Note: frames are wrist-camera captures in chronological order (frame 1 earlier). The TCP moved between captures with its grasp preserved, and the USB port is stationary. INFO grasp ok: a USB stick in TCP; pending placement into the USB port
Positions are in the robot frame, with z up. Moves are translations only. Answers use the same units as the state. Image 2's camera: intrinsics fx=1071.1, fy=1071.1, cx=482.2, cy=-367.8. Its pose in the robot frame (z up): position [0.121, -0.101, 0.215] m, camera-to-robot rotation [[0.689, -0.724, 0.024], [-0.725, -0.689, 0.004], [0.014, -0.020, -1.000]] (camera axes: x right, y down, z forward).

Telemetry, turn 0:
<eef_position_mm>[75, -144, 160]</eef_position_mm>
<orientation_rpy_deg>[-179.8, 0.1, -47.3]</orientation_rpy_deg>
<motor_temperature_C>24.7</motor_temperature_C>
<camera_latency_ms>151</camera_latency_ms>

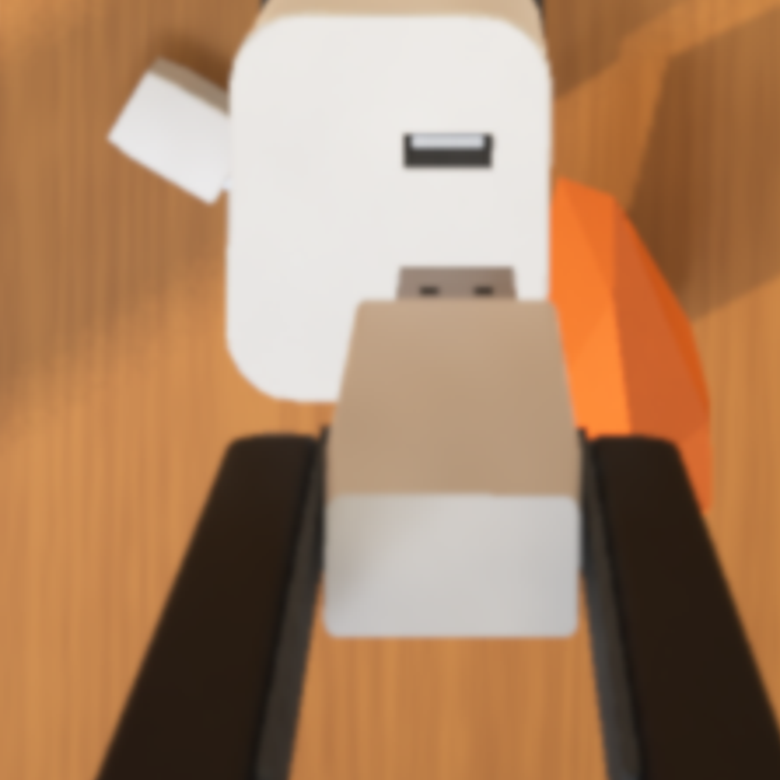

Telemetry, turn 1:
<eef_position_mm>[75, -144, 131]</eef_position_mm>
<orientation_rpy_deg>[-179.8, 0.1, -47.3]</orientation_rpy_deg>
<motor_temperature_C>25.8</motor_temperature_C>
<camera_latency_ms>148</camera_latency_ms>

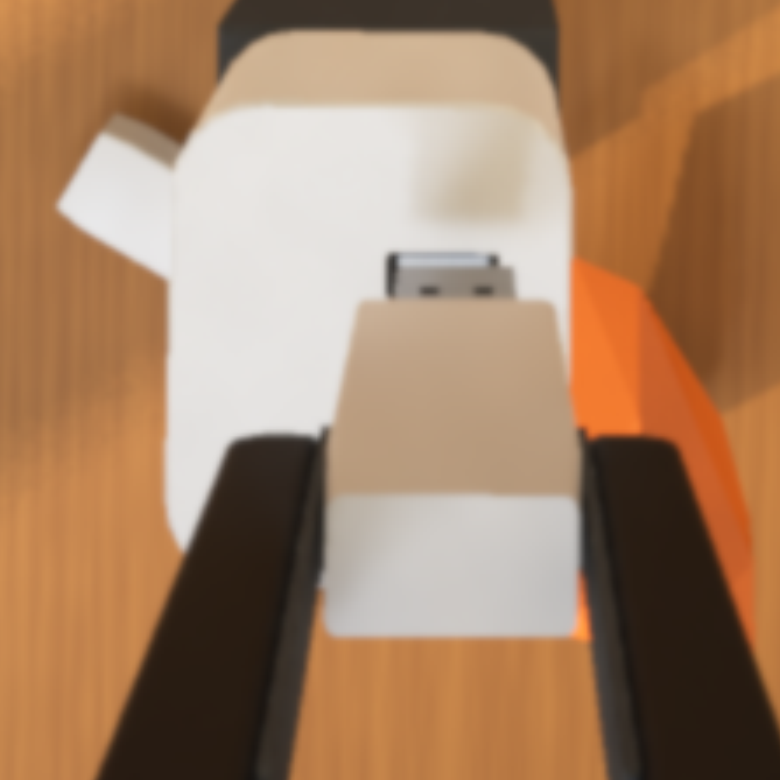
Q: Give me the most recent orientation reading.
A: [-179.8, 0.1, -47.3]
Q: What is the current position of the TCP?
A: [75, -144, 131]
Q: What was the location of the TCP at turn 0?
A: [75, -144, 160]
